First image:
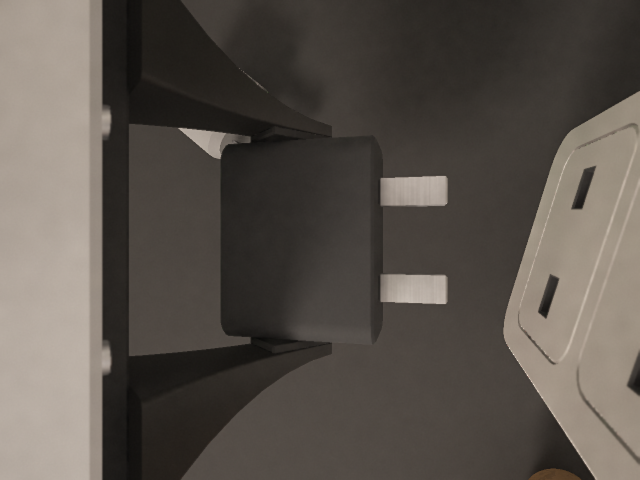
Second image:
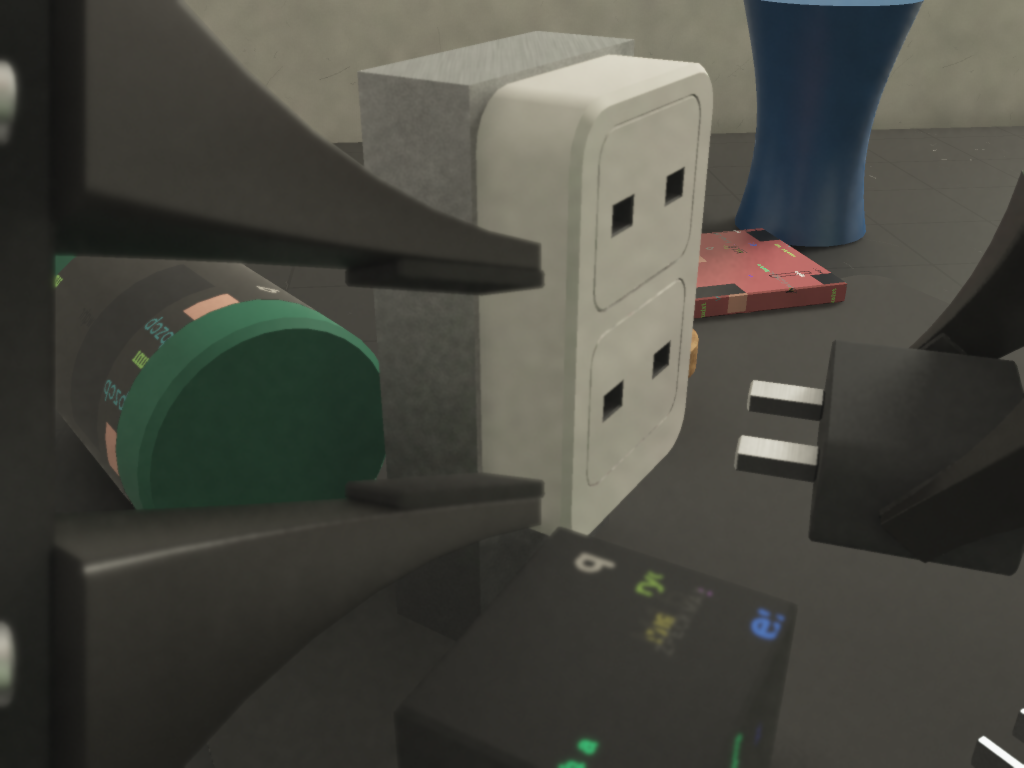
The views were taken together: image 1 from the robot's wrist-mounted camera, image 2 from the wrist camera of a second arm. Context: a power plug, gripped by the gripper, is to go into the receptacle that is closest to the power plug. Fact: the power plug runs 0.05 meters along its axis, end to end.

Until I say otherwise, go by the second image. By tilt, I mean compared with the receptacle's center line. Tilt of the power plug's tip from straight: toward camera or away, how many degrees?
Toward, 13°
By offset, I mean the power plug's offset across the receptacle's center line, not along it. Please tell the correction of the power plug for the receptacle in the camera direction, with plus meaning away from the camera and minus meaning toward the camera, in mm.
-7.9 mm
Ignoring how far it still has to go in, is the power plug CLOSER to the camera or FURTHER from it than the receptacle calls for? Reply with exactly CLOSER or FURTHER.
FURTHER
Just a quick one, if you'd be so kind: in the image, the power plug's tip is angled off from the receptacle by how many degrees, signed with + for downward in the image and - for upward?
+8°
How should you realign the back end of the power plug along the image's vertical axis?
Tilt it down
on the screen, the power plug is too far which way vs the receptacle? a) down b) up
a
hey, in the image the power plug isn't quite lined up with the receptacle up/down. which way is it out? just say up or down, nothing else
down
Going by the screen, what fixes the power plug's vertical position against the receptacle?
Bring it higher
